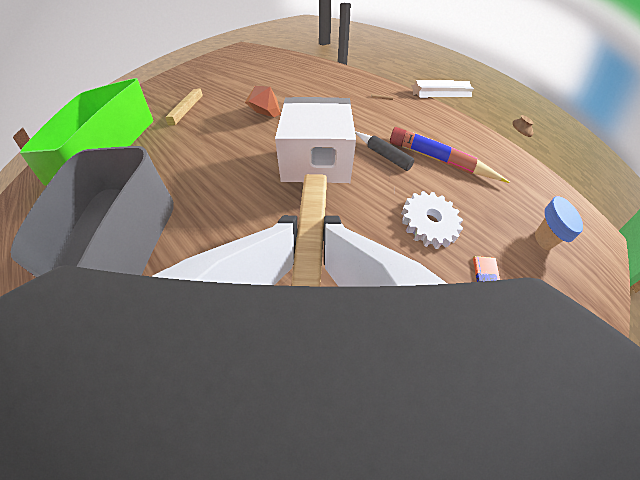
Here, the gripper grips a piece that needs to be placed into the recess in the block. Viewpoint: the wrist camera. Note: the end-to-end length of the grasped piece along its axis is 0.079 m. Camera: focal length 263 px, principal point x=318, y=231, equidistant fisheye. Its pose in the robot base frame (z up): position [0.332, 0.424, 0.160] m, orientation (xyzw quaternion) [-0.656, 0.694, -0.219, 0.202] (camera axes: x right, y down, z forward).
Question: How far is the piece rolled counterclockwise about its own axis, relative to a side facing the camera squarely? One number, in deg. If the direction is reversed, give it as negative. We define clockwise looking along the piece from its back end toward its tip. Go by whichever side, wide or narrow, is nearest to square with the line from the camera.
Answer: +5

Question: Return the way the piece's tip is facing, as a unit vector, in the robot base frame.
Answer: [0.99, -0.12, 0.04]

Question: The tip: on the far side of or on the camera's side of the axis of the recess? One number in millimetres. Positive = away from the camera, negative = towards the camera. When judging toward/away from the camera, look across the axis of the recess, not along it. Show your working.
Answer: Tip at x=315, y=181, recess at x=323, y=157
Gap along the axis ≈ 22.3 mm
Pushed straight in, it lands at x=316, y=159
Its miss has a component of 2.4 px away from the camera
Scale that way ≈ 1.07 px/mm
Offset = 2.4 / 1.07 = 2.2 mm
=> +2.2

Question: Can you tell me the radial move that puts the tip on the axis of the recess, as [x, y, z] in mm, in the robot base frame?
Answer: [-0.4, -4.8, 2.2]

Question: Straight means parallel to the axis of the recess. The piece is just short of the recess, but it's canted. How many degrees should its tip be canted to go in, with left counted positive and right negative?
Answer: +2°
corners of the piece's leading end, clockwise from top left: x=304, y=173, x=326, y=174, x=326, y=189, x=305, y=188
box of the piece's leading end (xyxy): [304, 173, 326, 189]
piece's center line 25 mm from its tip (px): x=312, y=212
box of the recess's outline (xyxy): [311, 148, 335, 166]
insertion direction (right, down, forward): [0.02, -0.82, 0.57]
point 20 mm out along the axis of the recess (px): x=323, y=177
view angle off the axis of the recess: 39°
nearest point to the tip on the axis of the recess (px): x=323, y=179
